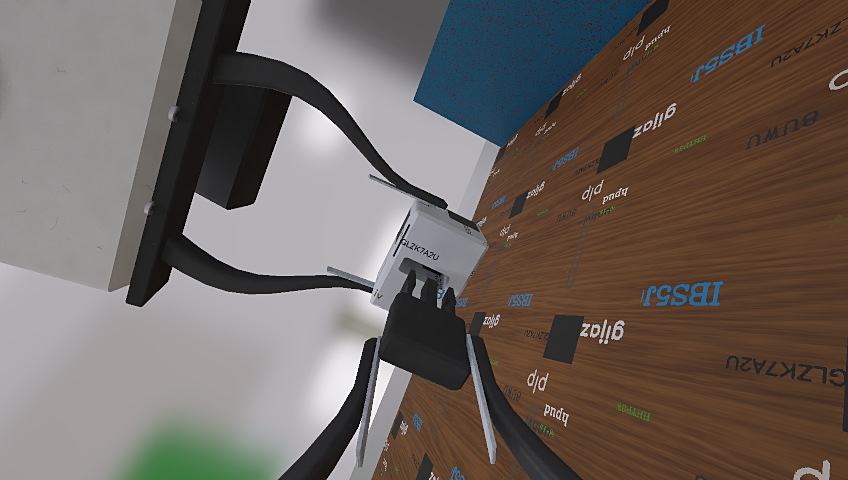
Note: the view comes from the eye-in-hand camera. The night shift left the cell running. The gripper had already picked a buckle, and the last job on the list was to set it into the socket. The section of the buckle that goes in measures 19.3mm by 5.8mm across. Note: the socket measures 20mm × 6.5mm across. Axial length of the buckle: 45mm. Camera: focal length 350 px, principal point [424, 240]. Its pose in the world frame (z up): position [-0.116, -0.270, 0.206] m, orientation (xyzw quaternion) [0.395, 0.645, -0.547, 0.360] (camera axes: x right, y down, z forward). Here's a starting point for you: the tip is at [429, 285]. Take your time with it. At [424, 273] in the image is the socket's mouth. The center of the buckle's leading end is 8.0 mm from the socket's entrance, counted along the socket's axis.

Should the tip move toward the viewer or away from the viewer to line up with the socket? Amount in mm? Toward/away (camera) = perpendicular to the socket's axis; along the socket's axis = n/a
Toward, 1.0 mm

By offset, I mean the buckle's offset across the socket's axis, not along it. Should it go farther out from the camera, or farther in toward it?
Farther in toward the camera, 1.0 mm.

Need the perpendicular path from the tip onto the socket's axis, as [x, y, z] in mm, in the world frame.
[-0.1, 0.0, 1.9]

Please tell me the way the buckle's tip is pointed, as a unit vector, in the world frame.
[-0.27, -0.96, -0.04]

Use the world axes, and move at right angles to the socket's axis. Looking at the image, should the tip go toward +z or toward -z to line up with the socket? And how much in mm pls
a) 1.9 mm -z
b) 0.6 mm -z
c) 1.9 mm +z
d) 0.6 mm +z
c

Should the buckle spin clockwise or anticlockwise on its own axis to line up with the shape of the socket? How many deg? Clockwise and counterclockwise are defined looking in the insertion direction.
Clockwise, 0.7°

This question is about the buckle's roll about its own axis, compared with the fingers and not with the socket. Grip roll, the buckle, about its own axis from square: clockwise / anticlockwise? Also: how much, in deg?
Clockwise, 27.1°

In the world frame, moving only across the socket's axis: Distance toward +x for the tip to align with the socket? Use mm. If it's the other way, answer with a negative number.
-0.1

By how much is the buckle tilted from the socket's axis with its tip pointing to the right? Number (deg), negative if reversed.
2.6

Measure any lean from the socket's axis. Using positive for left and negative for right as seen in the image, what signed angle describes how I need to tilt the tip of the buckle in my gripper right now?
2.6°

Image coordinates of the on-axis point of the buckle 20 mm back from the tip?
[427, 313]

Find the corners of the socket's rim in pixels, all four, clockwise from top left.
[404, 256], [451, 277], [443, 291], [397, 270]

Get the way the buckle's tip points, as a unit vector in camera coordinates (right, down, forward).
[0.04, -0.31, 0.95]

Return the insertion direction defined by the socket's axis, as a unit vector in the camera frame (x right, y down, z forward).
[-0.01, -0.32, 0.95]

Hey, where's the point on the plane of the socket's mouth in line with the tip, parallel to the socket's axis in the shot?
[428, 276]

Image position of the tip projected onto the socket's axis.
[424, 283]

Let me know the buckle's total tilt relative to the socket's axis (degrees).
2.8°
